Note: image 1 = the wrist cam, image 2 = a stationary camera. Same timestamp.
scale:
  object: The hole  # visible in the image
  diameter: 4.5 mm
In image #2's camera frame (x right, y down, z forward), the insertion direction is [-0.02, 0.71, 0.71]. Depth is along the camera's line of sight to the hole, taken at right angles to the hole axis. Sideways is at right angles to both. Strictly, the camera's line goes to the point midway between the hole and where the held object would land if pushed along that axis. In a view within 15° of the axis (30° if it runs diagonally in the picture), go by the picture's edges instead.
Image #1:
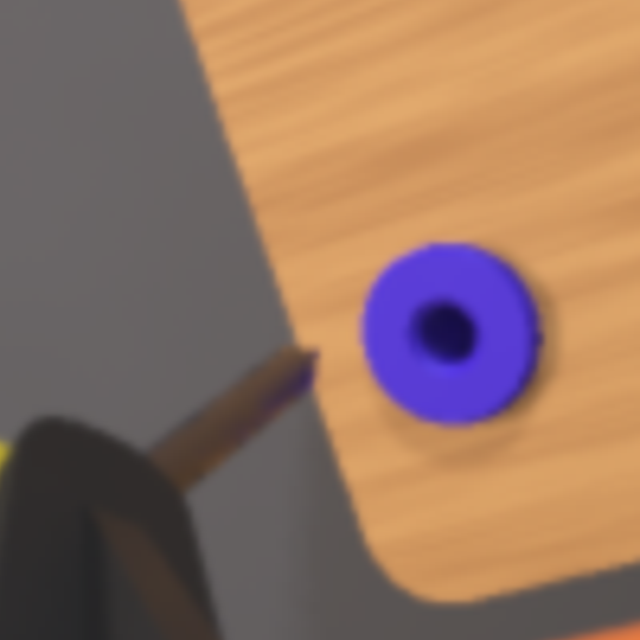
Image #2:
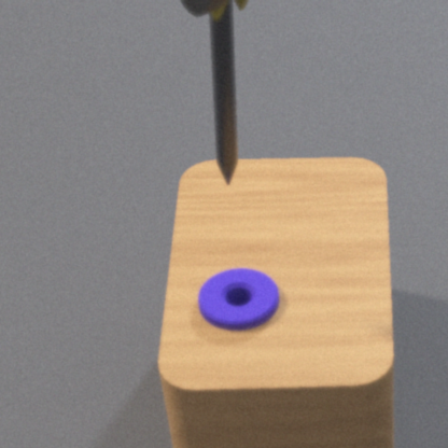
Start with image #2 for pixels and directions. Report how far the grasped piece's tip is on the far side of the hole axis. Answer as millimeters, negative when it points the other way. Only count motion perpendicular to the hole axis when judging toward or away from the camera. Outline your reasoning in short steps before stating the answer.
Image #2: leading end at (228, 184), hole at (238, 294)
Image #1: leading end at (315, 352), hole at (444, 337)
Let g be the gap along the axis, d the offset away from image #2's camera, and s the offset to the right in image #2
s ≈ 0.4 mm
In image #2 it looks 17.4 mm out along the axis: 0.72 g + 0.7 d = 17.4
In image #1 it looks -2.8 mm across the axis (down is positive): -1.0 d + 0.02 s = -2.8
Solving: g = 21.4 mm, d = 2.8 mm
Answer: 2.8
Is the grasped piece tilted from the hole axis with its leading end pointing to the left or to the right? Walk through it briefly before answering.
Leading end at (228, 184)
30 mm back along its center line: (222, 34)
If it were straight, that would be at (210, 22)
The difference has a component of 10.5 px to the right
At about 7.11 px/mm, that's 10.5 / 7.11 = 1.5 mm
Its back end leans asin(1.5 / 30) = 3° that way, so its leading end points to the left
Answer: left
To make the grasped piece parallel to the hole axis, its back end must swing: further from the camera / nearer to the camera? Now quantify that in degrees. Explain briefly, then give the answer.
If it were straight, the grasped piece would be seen about 50° from end-on
It's seen about 45° from end-on
Its back end leans 50 - 45 = 5° nearer to the camera, so its leading end points further from the camera
Answer: further, 5 deg
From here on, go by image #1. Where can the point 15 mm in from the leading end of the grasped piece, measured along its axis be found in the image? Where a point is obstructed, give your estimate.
(236, 415)
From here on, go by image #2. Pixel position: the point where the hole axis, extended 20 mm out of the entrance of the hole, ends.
(227, 203)
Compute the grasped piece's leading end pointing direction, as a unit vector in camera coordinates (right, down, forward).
[-0.09, 0.64, 0.76]
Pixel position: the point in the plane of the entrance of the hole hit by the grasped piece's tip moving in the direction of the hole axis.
(239, 282)
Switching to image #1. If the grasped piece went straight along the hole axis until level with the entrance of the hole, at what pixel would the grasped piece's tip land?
(432, 300)
